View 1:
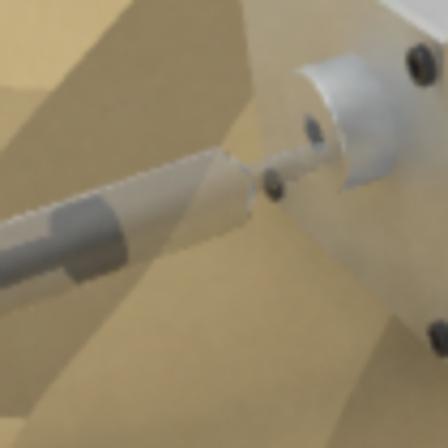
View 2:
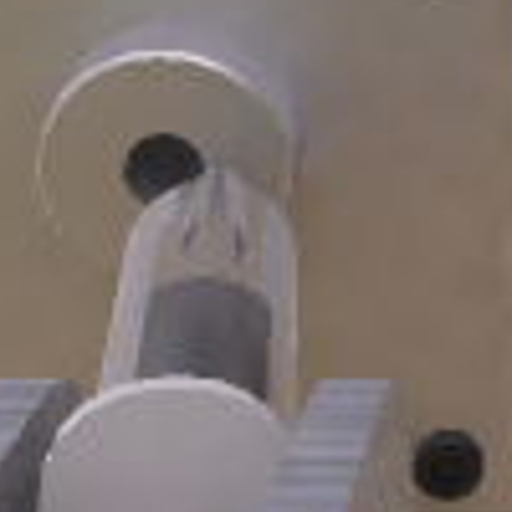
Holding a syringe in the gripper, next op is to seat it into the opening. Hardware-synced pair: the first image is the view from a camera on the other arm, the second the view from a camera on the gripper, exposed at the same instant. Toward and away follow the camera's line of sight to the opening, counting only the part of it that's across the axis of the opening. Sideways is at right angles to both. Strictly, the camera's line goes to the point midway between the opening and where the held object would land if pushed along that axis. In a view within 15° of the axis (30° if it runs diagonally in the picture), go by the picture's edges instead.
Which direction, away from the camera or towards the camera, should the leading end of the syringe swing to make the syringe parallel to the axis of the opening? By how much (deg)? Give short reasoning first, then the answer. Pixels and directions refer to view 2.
Leading end at [218, 189]
50 mm back along its center line: [190, 457]
If it were straight, that would be at [95, 498]
The difference has a component of 68.5 px towards the camera
At about 16.82 px/mm, that's 68.5 / 16.82 = 4.1 mm
Its back end leans asin(4.1 / 50) = 5° that way, so its leading end points away from the camera
Answer: towards, 5°
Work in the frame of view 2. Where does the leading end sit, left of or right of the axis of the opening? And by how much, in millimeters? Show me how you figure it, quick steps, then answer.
Leading end at [218, 189], opening at [164, 171]
Gap along the axis ≈ 0.3 mm
Pushed straight in, it lands at [219, 187]
Its miss has a component of 57.3 px right
Scale that way ≈ 14.13 px/mm
Offset = 57.3 / 14.13 = 4.1 mm
Answer: right, 4.1 mm
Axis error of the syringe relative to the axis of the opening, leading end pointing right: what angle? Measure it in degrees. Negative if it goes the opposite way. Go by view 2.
-4
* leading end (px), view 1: [325, 152]
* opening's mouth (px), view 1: [314, 133]
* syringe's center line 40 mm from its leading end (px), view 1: [67, 246]
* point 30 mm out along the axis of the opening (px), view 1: [116, 199]
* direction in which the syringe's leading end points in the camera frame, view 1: [0.81, -0.35, 0.47]
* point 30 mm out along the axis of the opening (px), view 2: [89, 333]
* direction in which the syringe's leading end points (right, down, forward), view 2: [-0.21, -0.21, 0.95]
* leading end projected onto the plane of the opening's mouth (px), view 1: [327, 152]
